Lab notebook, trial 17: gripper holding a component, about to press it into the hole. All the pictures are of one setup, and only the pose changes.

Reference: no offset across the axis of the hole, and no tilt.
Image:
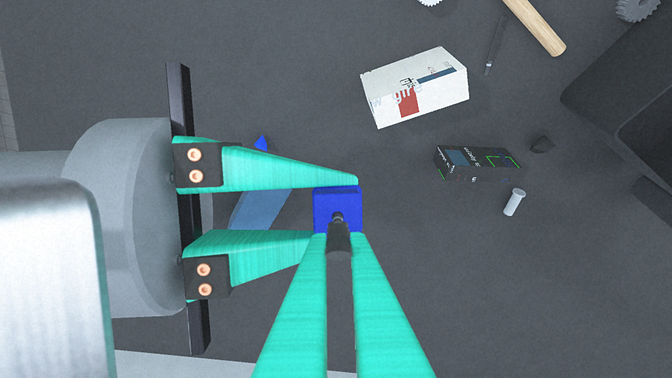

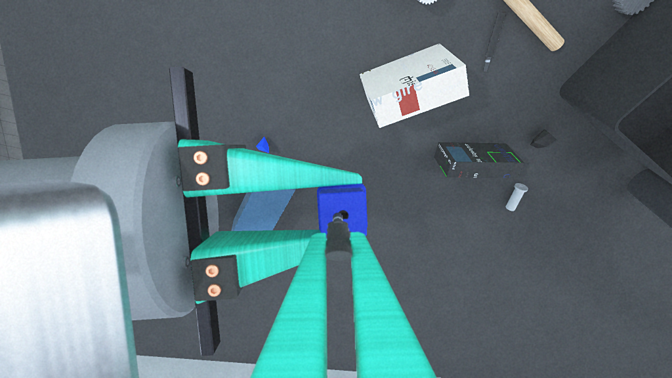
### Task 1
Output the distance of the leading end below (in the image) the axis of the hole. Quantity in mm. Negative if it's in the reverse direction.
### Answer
0.2

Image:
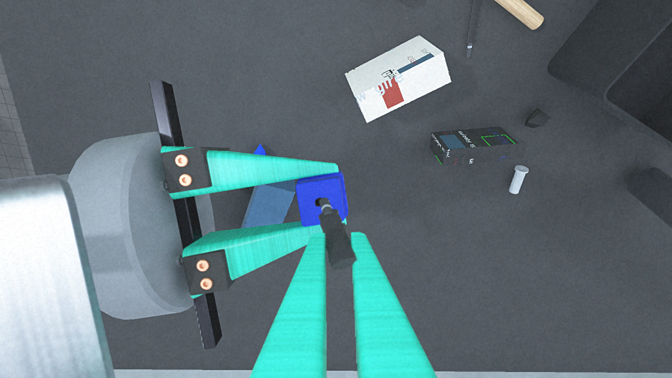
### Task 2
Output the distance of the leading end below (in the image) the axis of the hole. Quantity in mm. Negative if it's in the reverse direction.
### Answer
-2.0

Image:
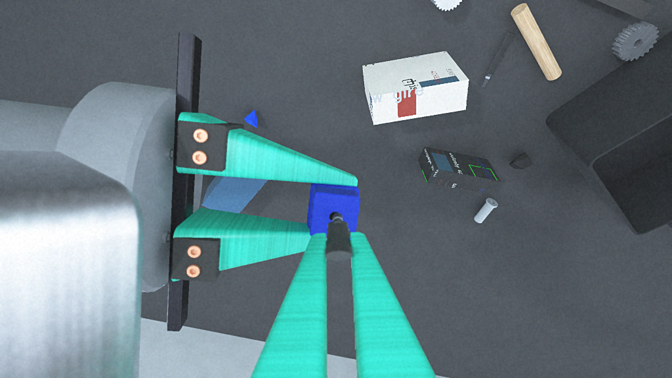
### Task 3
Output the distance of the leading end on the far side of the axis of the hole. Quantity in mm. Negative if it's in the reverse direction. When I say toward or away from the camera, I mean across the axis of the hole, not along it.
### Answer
-0.3

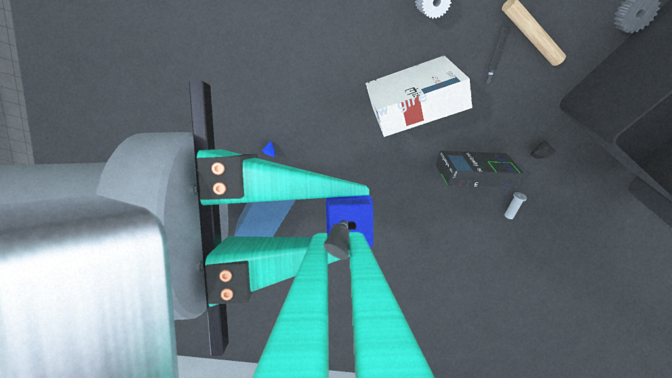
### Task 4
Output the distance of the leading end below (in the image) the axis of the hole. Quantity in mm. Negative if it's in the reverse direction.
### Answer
-2.7

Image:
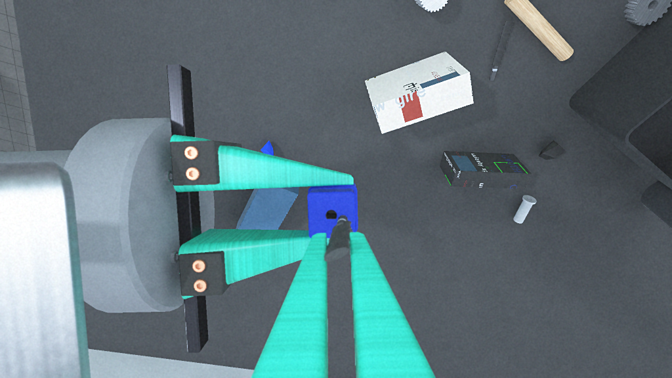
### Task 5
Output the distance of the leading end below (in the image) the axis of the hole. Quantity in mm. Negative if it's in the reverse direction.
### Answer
1.5

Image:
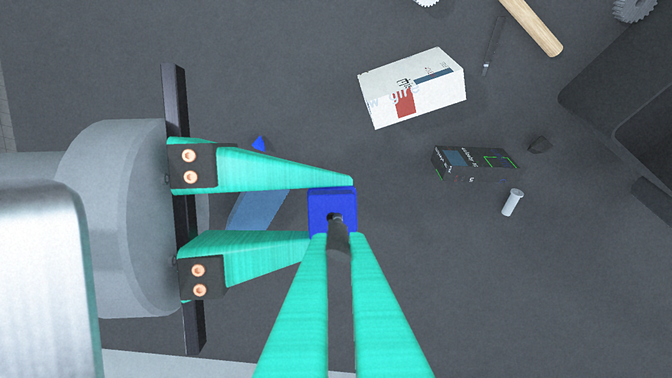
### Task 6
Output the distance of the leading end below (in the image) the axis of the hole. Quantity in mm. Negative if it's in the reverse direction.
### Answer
-0.4

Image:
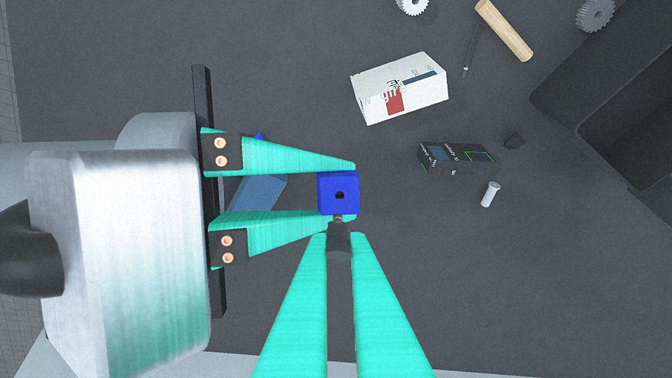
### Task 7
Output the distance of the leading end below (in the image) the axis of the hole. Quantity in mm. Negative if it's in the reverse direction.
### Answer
4.5
